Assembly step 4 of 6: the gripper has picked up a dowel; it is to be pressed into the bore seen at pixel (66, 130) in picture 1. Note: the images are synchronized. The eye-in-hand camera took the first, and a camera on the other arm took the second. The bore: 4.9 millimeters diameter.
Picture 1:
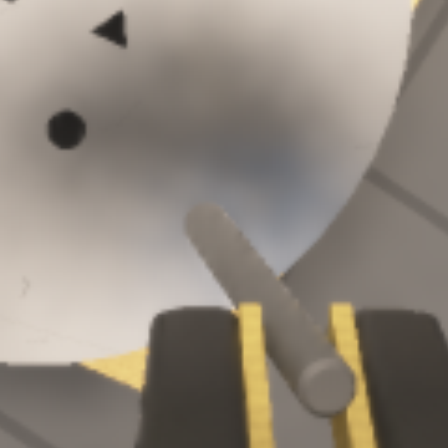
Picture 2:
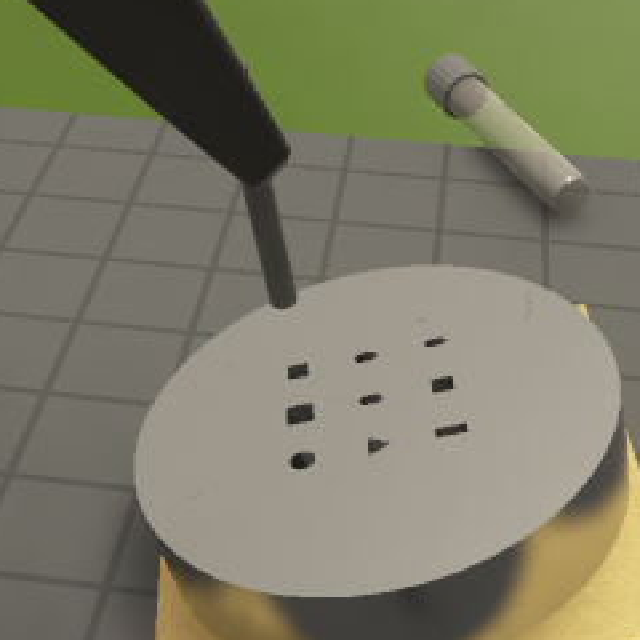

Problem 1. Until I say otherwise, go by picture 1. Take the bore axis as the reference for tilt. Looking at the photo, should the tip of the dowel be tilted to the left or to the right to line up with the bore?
To the right.
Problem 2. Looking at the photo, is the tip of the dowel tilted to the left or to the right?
To the left.
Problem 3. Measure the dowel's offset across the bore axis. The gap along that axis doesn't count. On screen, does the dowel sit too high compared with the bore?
Yes
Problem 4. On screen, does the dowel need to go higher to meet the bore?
No
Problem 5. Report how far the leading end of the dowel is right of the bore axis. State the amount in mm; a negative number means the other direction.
+15.2
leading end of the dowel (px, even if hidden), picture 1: [205, 223]
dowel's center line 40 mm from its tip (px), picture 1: [316, 373]
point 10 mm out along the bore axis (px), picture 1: [63, 149]
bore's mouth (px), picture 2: [302, 460]
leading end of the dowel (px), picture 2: [284, 301]
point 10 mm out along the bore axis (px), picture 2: [289, 420]
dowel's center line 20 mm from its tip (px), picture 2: [261, 202]
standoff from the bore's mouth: 44.6 mm
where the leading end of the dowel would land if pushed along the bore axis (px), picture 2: [345, 501]
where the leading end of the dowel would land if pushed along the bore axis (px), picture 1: [188, 121]
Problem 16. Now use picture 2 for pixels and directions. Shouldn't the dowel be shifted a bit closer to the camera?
No
